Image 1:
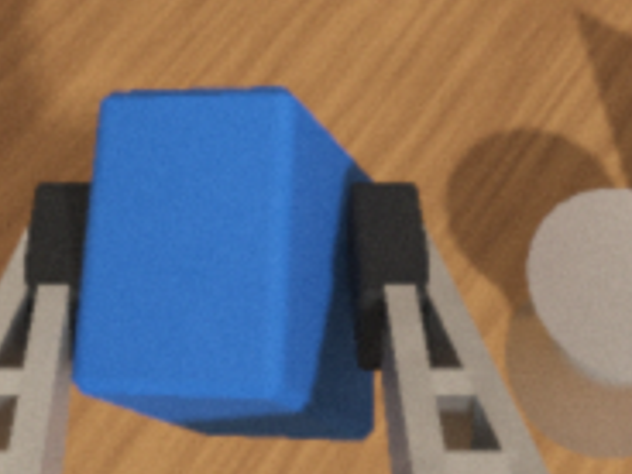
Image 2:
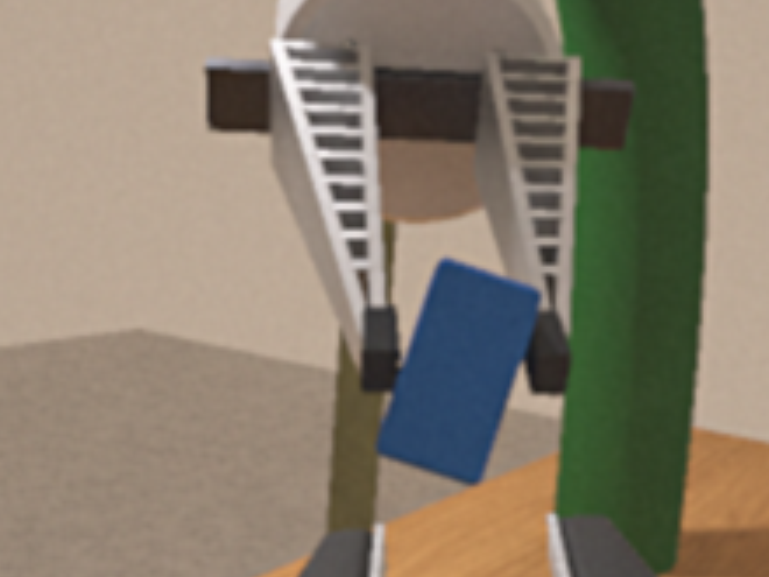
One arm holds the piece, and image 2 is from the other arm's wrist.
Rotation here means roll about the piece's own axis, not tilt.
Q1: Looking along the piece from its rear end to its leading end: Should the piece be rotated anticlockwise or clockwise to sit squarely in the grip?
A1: Clockwise
